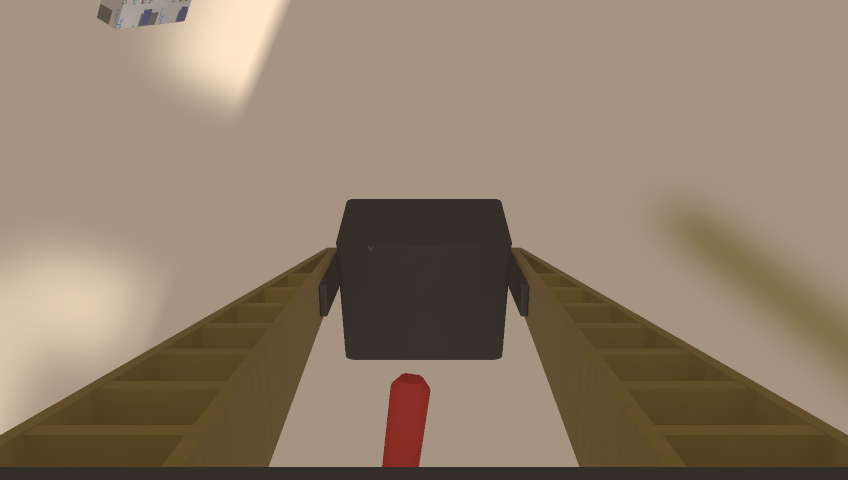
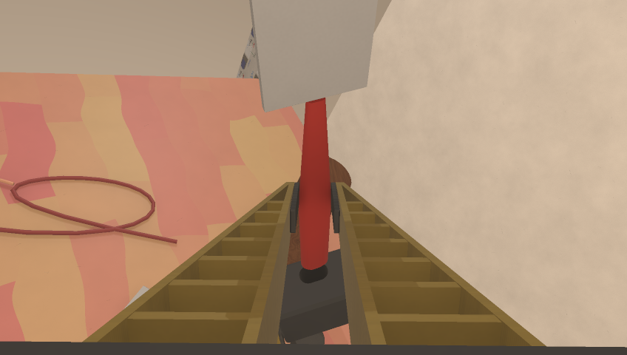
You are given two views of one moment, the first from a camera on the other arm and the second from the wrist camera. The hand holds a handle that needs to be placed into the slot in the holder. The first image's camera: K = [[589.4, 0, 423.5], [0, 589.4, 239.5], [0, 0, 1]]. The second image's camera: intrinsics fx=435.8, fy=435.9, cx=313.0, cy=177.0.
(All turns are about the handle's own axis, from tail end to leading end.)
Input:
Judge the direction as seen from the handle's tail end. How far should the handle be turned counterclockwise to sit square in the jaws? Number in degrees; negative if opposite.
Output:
-21
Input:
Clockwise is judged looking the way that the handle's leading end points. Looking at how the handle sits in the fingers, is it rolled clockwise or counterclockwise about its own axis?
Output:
counterclockwise
